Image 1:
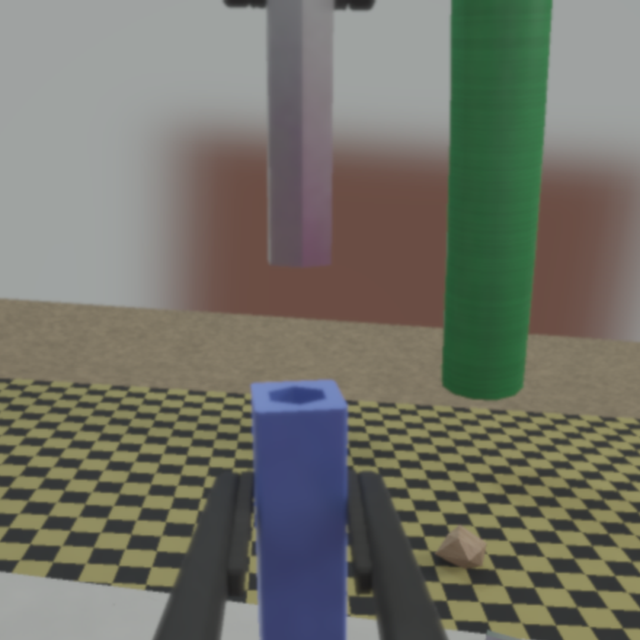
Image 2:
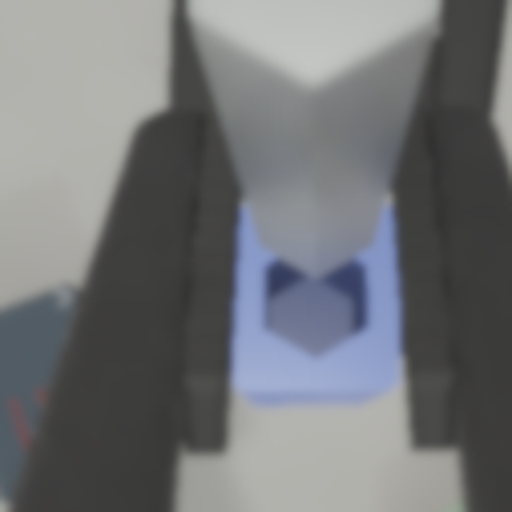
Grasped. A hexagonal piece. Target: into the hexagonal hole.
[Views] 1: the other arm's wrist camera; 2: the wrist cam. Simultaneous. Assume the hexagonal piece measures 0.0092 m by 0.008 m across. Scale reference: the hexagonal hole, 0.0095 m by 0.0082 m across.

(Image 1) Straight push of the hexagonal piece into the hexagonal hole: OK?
No. Move the hexagonal piece 0.6 mm to the left and 4.5 mm further from the camera. Then push it straight in.
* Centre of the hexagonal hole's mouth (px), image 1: (297, 395)
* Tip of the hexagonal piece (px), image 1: (299, 262)
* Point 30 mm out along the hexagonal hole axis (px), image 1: (293, 184)
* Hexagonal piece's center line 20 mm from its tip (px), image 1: (299, 105)
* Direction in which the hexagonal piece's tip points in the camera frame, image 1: [0.00, 0.96, 0.26]
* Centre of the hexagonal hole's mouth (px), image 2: (315, 297)
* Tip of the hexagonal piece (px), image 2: (316, 212)
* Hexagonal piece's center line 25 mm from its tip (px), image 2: (316, 169)
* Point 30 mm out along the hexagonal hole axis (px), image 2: (321, 267)
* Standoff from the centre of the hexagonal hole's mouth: 20.0 mm
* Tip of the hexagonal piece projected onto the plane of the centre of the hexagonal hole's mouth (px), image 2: (313, 238)
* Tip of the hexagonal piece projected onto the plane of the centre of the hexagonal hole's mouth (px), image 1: (301, 404)
